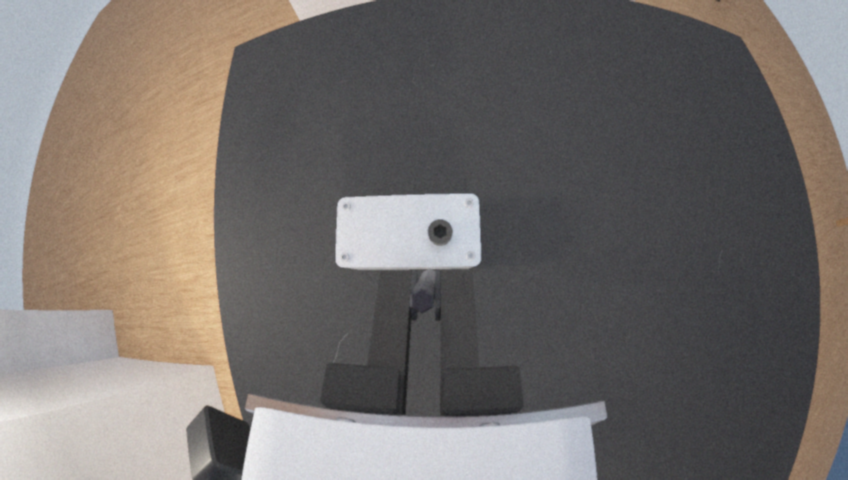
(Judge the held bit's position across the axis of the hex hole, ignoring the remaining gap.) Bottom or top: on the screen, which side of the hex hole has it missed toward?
bottom

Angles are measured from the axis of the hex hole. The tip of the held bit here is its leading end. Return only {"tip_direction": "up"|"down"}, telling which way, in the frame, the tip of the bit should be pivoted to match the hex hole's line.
{"tip_direction": "down"}

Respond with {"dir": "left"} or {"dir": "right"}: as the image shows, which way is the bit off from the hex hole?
{"dir": "left"}

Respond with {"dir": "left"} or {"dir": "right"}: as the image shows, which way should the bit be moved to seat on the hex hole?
{"dir": "right"}
